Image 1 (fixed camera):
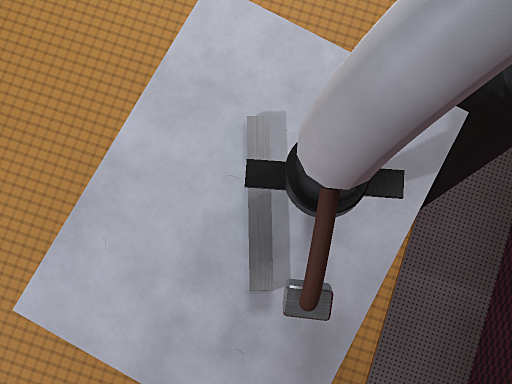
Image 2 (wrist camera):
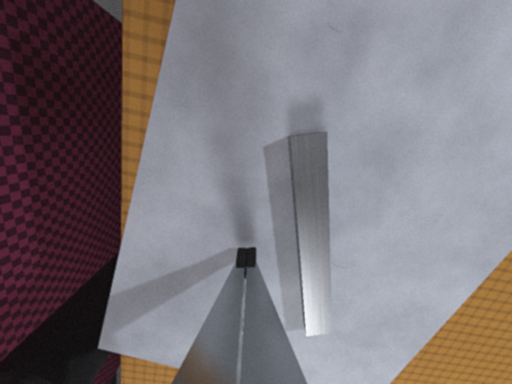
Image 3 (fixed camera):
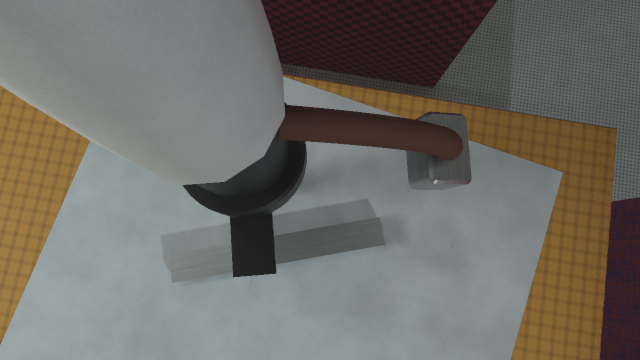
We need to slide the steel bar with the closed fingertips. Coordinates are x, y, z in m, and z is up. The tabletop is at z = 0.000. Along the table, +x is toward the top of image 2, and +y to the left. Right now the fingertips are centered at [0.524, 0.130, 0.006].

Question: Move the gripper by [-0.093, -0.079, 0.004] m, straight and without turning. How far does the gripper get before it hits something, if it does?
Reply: About 0.062 m
